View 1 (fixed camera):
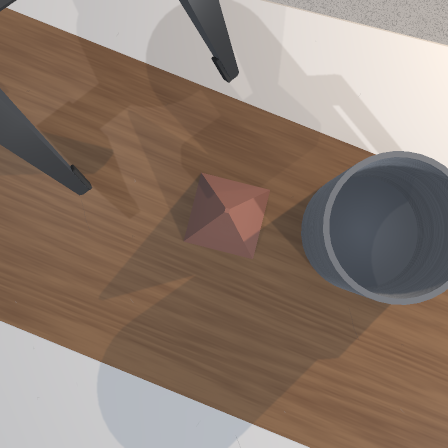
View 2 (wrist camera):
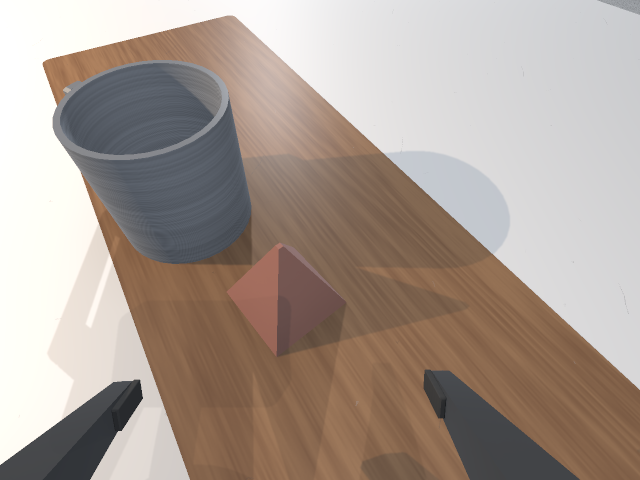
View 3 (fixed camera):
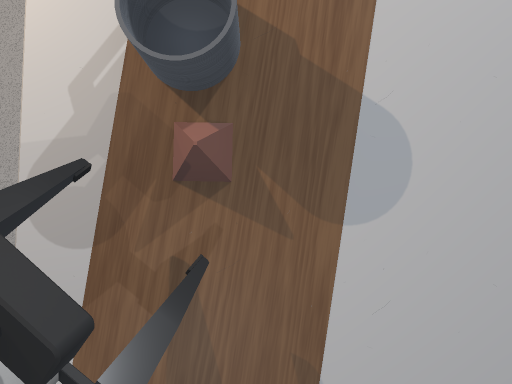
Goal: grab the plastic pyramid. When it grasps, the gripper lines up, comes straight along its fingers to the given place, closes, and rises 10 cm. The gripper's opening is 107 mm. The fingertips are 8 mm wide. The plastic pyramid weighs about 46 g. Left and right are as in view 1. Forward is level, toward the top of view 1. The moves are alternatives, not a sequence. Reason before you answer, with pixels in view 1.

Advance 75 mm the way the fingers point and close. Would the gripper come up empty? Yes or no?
Open fingertips: (157, 256) and (275, 164)
Their height above the table: 7 mm
Way in: clear.
The fingers overlap it by 22 mm from their tips.
They meet a corner or a slope.
That's too steep for friction to hold.
Answer: Yes

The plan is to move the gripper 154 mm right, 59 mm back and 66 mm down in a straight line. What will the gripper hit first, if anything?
Path of the gripper's tip: (159, 133) to (376, 230)
Height above the table: 55 mm to -11 mm
After 79 mm, a finger hits the plastic pyramid at (201, 228).
Answer: The plastic pyramid
